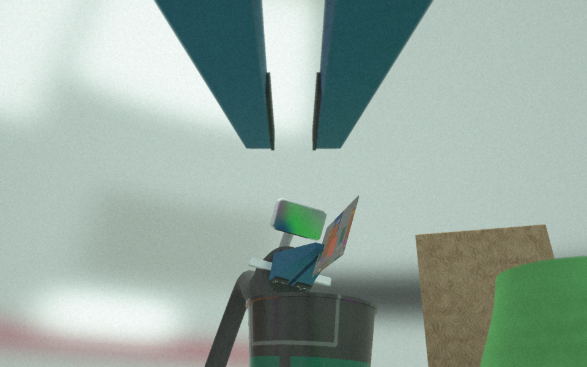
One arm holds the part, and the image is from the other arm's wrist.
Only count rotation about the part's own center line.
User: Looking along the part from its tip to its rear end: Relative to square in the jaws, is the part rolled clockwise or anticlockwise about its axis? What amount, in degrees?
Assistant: clockwise, 8 degrees
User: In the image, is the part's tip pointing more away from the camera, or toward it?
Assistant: toward
